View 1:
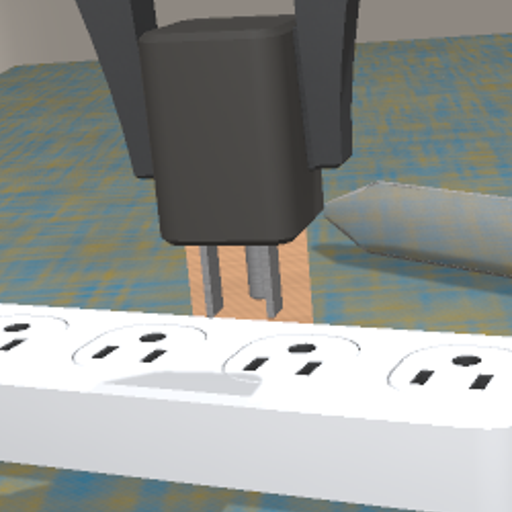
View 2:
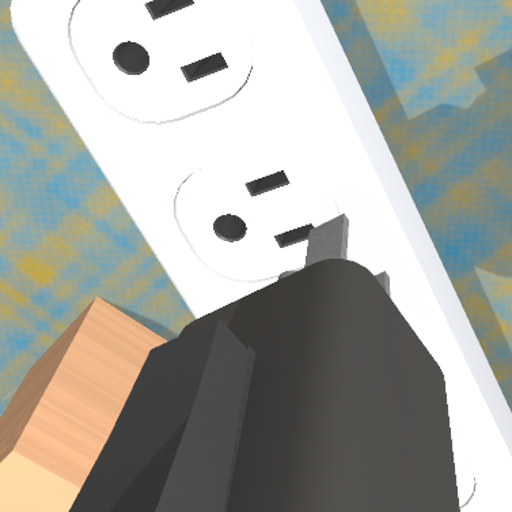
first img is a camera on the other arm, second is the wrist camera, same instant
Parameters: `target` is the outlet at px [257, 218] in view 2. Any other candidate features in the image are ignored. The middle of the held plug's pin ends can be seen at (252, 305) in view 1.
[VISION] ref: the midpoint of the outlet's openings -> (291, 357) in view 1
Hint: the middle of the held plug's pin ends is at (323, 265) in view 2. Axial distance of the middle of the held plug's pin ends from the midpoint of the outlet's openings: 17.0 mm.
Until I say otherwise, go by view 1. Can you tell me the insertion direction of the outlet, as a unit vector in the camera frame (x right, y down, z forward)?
[0.06, 0.94, 0.34]
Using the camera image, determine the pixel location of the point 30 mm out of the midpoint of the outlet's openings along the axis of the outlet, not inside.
(280, 226)
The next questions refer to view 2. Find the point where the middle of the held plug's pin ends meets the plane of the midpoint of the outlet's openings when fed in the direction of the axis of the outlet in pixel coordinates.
(330, 197)
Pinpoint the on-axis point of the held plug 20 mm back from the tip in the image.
(310, 379)
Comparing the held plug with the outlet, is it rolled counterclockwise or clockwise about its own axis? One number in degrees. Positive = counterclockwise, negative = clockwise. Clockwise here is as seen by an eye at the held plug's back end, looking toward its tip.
8
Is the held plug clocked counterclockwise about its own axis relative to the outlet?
yes
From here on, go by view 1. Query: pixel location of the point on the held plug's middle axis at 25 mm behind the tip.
(241, 187)
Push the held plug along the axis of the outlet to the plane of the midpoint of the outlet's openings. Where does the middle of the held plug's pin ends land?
(260, 382)
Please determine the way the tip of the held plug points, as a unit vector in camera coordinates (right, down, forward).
[0.06, 0.94, 0.34]
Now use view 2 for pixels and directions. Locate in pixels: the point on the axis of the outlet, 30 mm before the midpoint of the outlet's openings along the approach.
(219, 358)
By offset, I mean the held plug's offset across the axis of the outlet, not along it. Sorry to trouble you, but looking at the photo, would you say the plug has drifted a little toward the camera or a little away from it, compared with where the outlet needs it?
toward
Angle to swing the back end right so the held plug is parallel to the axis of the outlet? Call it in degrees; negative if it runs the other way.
0
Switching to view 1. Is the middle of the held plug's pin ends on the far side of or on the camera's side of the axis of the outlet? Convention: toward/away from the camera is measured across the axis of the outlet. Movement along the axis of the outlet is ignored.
camera's side
